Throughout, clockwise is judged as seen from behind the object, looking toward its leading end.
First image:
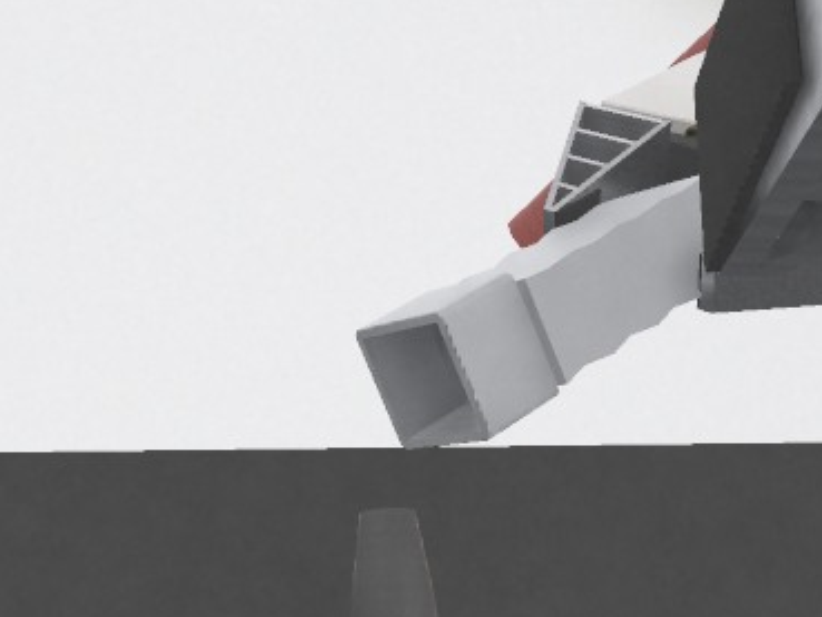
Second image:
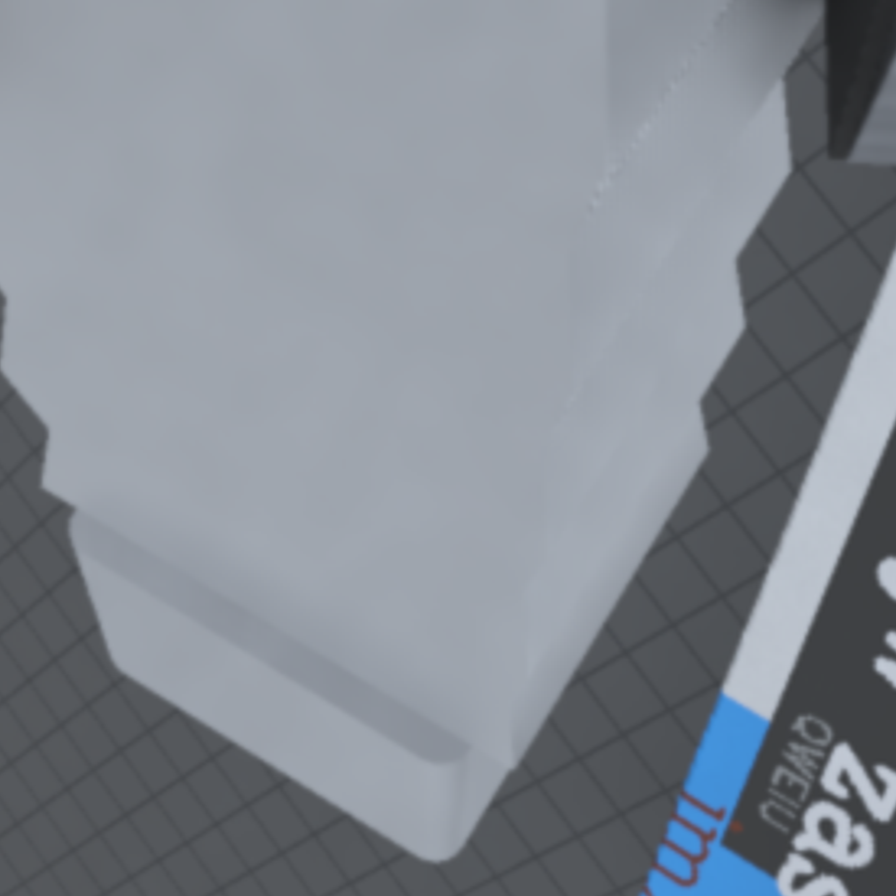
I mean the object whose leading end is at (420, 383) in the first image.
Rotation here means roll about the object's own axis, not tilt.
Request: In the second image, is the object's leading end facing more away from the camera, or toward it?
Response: Away
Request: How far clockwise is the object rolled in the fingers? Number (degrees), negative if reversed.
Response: 27
